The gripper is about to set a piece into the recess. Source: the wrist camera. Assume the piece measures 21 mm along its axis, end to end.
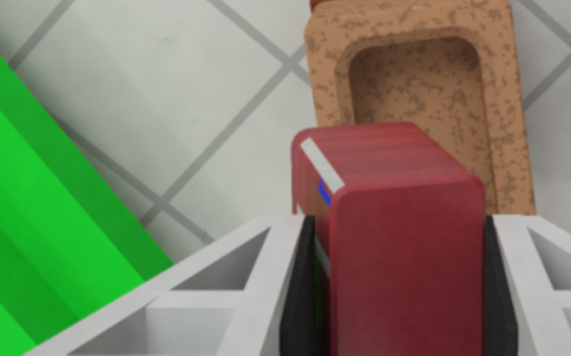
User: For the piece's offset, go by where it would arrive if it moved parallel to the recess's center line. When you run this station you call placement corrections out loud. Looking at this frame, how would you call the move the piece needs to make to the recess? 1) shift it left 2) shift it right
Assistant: 2
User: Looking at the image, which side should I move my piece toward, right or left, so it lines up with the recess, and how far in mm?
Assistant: Right, 7.9 mm
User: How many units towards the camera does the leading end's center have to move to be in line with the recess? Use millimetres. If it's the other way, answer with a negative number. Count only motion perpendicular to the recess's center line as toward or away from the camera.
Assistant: +2.3
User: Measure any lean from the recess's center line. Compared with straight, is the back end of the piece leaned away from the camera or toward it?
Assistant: Toward the camera
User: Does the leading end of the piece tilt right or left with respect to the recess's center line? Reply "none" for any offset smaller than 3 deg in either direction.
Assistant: left
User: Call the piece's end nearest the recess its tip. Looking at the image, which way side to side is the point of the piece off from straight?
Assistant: Left
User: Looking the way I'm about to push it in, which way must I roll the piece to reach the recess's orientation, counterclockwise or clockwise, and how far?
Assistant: Counterclockwise, 8°.
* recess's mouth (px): [426, 161]
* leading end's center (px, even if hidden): [357, 252]
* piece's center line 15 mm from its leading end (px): [393, 308]
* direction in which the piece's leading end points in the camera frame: [-0.26, -0.12, 0.96]
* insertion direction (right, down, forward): [0.00, -0.16, 0.99]
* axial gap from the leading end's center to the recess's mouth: 24.7 mm
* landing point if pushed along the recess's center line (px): [365, 177]
